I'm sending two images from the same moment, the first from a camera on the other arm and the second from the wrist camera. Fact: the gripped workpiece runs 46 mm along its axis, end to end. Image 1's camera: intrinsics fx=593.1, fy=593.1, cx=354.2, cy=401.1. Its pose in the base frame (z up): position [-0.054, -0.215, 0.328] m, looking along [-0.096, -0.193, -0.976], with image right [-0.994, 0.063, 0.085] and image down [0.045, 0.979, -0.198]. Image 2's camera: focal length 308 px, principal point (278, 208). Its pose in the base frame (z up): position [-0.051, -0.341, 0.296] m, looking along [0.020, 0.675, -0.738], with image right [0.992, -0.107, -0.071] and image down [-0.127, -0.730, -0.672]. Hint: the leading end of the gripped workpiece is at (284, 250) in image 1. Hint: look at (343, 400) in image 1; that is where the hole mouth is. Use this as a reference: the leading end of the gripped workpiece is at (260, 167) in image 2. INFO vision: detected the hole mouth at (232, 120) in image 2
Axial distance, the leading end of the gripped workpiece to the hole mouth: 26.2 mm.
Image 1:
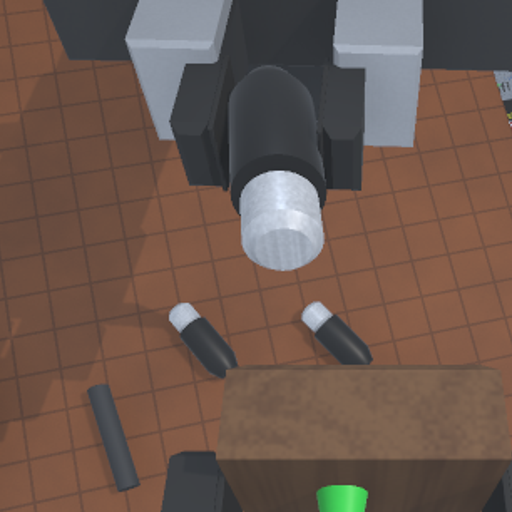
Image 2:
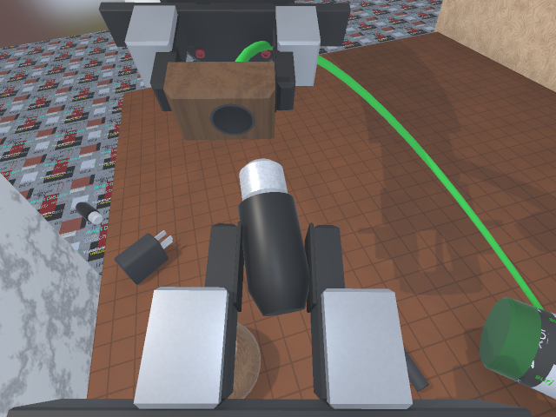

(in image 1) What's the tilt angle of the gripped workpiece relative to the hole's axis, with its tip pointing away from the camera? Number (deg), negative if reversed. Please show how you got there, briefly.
Tip at (284, 250)
30 mm back along its center line: (274, 141)
If it were straight, that would be at (292, 135)
The difference has a component of 5.8 px away from the camera
At about 4.32 px/mm, that's 5.8 / 4.32 = 1.3 mm
Its tail end leans asin(1.3 / 30) = 2° that way, so its tip points toward the camera
So: -2
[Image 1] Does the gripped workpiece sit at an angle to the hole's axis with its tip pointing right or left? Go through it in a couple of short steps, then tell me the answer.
Tip at (284, 250)
30 mm back along its center line: (274, 141)
If it were straight, that would be at (292, 135)
The difference has a component of 18.4 px left
At about 5.05 px/mm, that's 18.4 / 5.05 = 3.6 mm
Its tail end leans asin(3.6 / 30) = 7° that way, so its tip points right
So: right
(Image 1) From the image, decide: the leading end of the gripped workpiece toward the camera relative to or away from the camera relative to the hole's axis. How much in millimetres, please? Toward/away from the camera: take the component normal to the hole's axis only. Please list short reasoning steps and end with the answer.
Image 1: tip at (284, 250), hole at (343, 400)
Image 2: tip at (260, 167), hole at (232, 120)
Let g be the gap along the axis, d the offset away from image 1's camera, and s the offset to the right in image 1
s ≈ -11.0 mm
In image 1 it looks 26.2 mm out along the axis: 0.88 g - 0.47 d - 0.03 s = 26.2
In image 2 it looks 14.2 mm out along the axis: 0.75 g + 0.65 d + 0.14 s = 14.2
Solving: g = 26.2 mm, d = -6.0 mm
So: toward, 6.0 mm
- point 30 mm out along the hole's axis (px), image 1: (344, 260)
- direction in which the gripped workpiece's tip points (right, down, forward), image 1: [0.12, 0.86, -0.50]
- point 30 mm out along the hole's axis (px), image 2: (230, 188)
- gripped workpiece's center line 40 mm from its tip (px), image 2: (280, 289)
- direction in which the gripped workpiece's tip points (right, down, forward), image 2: [-0.16, -0.90, 0.39]
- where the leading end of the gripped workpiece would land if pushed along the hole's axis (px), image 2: (259, 107)
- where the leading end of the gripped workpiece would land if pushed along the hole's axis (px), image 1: (274, 379)
